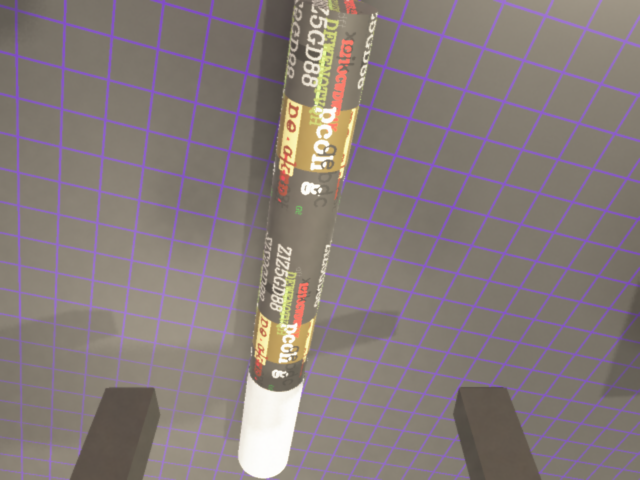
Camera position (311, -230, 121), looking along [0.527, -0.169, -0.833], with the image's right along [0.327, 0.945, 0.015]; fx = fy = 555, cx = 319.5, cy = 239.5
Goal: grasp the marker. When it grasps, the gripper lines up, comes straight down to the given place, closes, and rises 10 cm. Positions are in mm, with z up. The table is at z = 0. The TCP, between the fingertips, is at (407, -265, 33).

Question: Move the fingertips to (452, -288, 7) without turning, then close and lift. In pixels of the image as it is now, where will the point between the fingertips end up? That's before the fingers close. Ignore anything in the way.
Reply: (287, 438)

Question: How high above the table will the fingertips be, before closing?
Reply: 7 mm

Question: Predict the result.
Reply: It's held firmly, and lifts cleanly.

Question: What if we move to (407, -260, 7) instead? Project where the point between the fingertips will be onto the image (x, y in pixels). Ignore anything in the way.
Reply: (327, 314)

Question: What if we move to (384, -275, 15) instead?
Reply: (238, 287)

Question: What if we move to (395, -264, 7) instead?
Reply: (298, 288)

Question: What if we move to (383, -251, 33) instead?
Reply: (334, 306)
